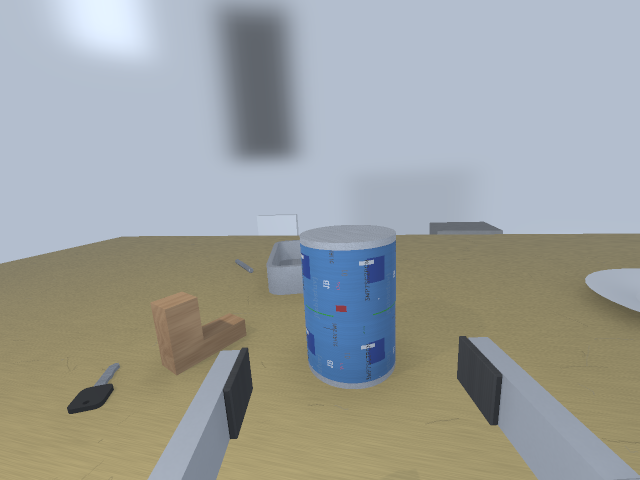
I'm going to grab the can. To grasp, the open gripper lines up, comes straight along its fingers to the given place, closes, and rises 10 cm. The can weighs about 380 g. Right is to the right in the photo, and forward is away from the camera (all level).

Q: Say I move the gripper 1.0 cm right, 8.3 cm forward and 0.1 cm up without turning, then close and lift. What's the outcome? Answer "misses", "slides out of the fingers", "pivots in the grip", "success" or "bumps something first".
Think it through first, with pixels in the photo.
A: Open fingertips: (296, 283) and (411, 277)
Their height above the table: 8.5 cm
Way in: clear.
Between the pads: nothing. They close 0.3 cm short of it.
Answer: misses
